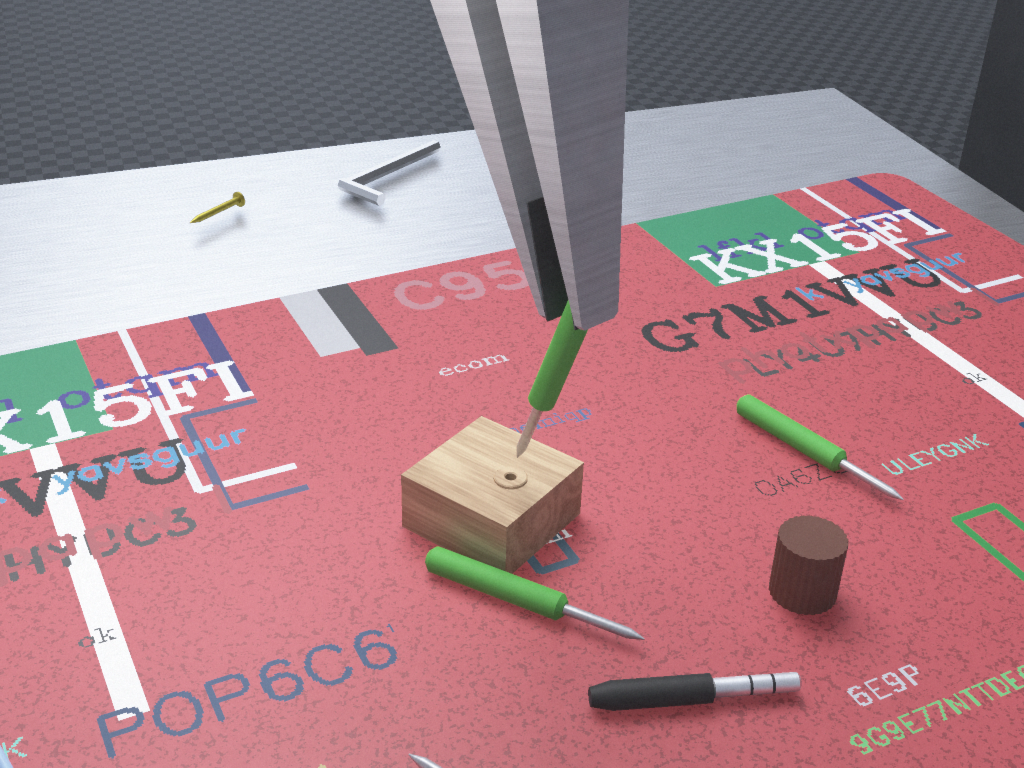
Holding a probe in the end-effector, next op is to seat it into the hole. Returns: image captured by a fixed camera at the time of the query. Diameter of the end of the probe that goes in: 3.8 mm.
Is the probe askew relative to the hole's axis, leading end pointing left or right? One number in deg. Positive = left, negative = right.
14.0
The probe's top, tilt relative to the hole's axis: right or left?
Right
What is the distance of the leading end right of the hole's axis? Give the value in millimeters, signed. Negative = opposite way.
2
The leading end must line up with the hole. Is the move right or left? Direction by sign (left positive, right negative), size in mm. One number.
2
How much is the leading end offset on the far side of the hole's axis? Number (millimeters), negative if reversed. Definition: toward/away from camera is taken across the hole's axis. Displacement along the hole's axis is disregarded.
2
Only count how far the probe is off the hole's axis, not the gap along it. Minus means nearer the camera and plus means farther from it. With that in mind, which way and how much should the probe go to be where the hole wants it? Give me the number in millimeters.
-2 mm
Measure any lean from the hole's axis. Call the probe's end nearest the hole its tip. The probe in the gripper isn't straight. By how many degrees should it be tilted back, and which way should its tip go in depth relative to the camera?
13.1°, tip toward the camera
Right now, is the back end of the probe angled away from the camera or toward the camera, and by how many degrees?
Toward the camera, 13.1 degrees
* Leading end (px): [517, 457]
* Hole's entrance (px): [510, 476]
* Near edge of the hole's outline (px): [510, 479]
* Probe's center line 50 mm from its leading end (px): [556, 366]
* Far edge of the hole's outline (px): [510, 472]
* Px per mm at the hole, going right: 2.7
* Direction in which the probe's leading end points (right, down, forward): [-0.26, 0.66, 0.70]
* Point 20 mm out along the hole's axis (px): [512, 431]
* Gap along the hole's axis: 7 mm
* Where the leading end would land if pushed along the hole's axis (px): [516, 473]
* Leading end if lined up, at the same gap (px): [511, 460]
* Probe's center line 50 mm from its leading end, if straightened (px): [521, 341]
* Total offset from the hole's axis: 3 mm
